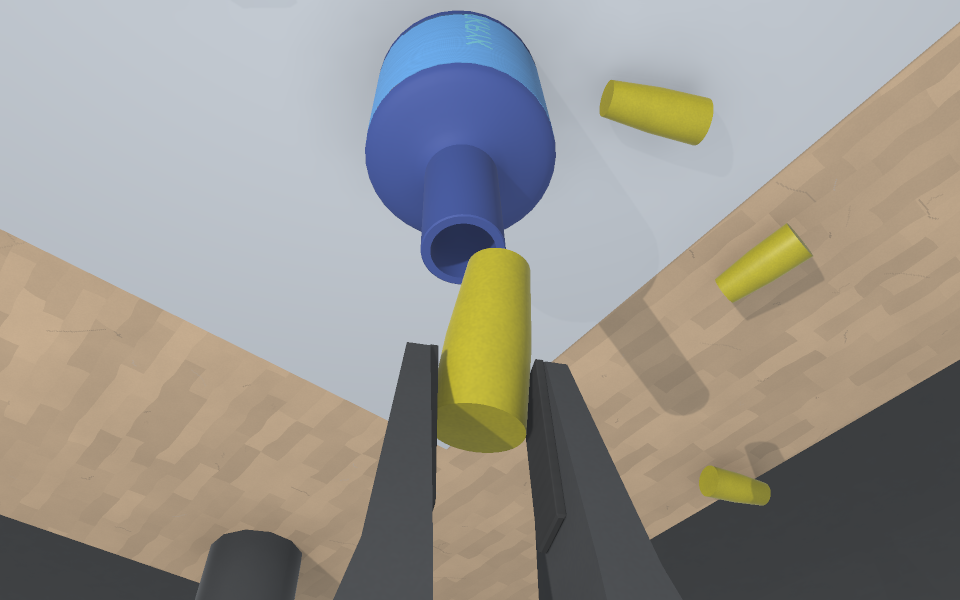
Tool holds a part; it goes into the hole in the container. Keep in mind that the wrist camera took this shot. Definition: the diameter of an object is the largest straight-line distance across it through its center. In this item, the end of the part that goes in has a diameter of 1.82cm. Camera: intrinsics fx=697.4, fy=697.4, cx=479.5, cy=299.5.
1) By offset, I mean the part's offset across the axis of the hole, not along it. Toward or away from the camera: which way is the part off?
Toward the camera
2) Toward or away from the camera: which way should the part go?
Away from the camera
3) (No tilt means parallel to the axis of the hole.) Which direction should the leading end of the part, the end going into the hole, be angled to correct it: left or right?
left
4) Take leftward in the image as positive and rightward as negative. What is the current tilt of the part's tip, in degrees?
-9°
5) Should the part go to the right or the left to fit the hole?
It should go to the left.
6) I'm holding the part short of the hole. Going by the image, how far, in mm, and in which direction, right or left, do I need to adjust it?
8.6 mm, left
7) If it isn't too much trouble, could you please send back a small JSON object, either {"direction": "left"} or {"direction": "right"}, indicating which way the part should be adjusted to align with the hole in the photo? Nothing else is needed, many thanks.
{"direction": "left"}
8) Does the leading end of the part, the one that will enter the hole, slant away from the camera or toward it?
toward
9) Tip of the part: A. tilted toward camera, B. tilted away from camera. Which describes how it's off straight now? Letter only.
A
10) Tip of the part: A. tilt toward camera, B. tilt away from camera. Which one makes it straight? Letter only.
B
